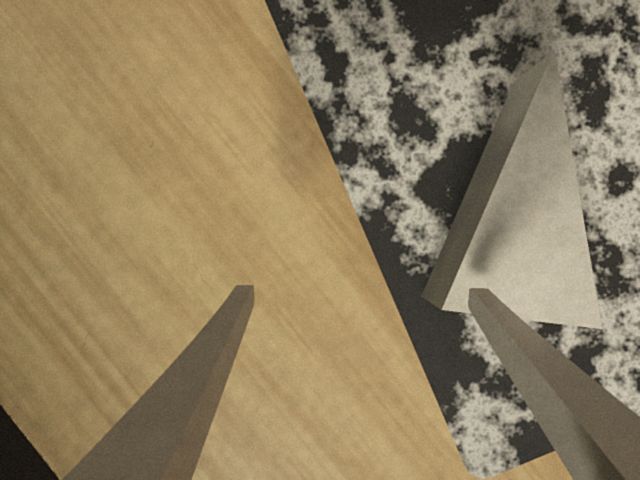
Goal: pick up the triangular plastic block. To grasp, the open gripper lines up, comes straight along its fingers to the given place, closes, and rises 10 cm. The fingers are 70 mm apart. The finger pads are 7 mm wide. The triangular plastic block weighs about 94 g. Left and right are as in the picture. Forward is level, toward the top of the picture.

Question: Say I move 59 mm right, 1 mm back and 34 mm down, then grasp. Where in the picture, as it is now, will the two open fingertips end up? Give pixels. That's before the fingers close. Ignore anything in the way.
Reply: (417, 288) and (596, 290)

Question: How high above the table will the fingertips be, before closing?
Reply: 16 mm

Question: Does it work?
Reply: Yes
